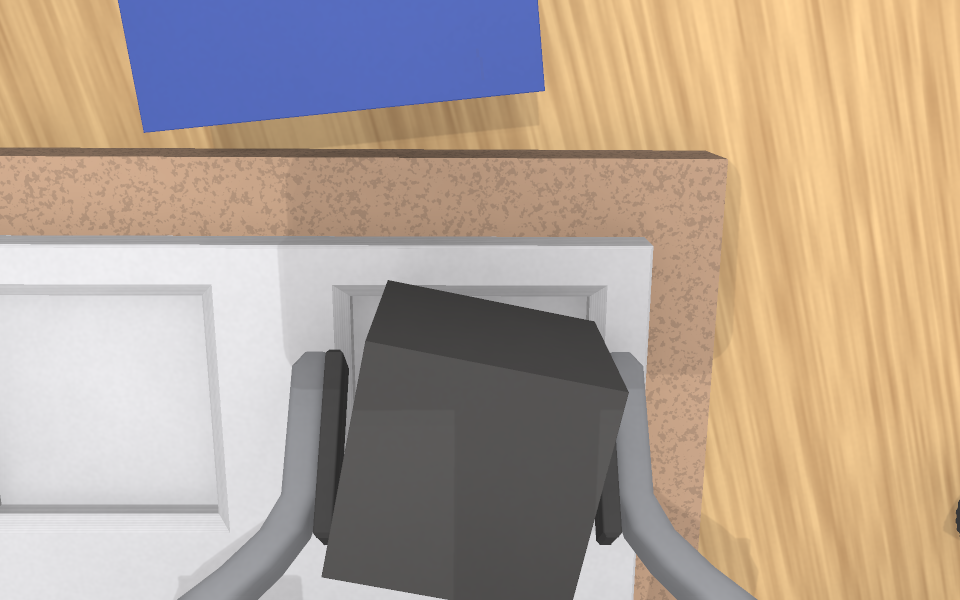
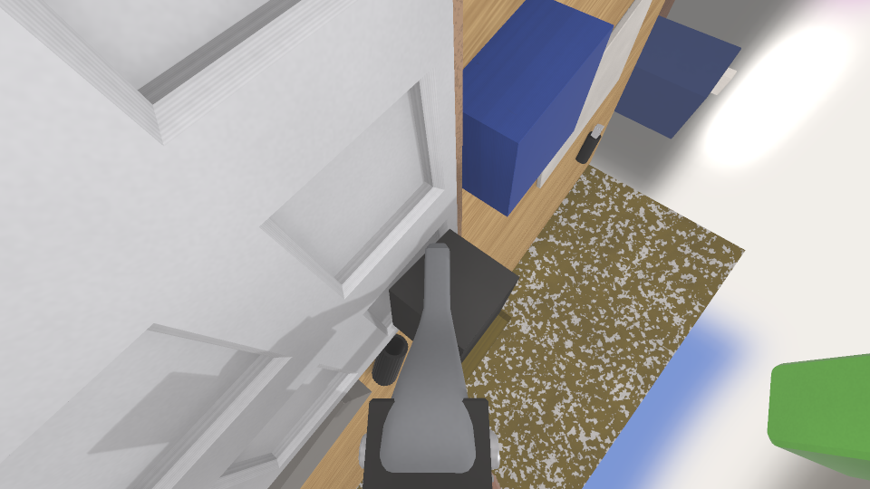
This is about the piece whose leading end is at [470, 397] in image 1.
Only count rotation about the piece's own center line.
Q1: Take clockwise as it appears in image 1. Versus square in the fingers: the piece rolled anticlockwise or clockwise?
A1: Clockwise

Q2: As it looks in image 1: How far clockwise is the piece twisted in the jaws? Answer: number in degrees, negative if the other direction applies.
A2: 12
